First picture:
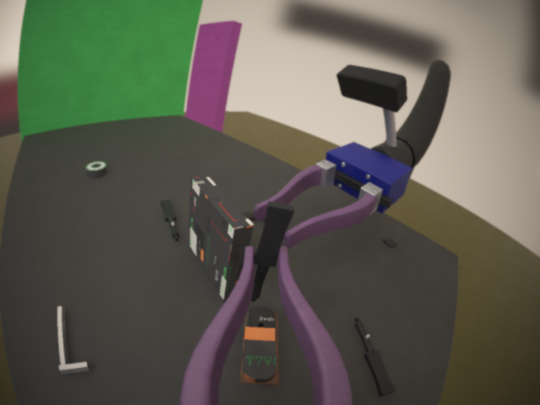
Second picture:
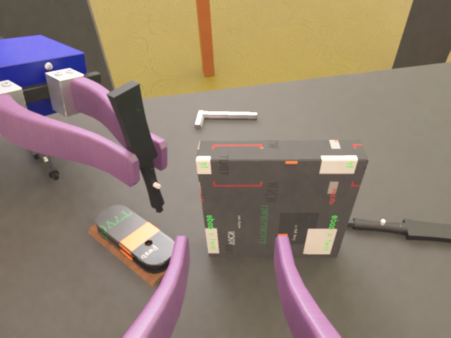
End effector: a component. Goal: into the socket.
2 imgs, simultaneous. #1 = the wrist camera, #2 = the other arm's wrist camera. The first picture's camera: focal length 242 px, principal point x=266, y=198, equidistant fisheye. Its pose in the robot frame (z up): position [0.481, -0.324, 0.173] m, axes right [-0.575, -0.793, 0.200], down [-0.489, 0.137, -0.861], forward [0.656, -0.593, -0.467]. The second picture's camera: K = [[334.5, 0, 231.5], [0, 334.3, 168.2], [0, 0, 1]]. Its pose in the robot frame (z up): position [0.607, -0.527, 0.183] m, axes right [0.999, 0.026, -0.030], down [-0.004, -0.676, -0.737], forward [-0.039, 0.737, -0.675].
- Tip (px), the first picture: x=253, y=299
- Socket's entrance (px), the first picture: x=260, y=324
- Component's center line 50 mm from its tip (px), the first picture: x=268, y=248
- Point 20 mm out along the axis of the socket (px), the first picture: x=262, y=310
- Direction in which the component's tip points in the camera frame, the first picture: [-0.21, 0.85, 0.47]
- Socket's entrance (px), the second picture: x=148, y=242
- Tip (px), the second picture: x=159, y=210
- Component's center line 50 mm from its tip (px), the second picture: x=139, y=142
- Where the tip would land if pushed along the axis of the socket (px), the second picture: x=162, y=240
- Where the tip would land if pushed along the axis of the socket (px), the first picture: x=251, y=319
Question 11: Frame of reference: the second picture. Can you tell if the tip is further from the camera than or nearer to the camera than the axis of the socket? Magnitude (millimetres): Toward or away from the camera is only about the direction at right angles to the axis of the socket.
0 mm
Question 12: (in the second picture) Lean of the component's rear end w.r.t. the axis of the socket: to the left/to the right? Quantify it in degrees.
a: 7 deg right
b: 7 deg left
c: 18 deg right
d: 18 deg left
b
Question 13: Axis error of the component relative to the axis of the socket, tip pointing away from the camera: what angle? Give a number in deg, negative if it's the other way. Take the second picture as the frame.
4
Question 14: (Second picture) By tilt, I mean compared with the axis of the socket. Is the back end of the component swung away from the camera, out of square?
No
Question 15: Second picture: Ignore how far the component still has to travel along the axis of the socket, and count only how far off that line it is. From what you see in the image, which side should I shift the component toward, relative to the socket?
The left
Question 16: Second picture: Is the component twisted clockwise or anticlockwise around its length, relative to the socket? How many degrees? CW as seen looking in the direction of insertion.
Hard to tell from this view: somewhere between 27 deg clockwise and 13 deg anticlockwise. I'd look again from closer, or from another side.
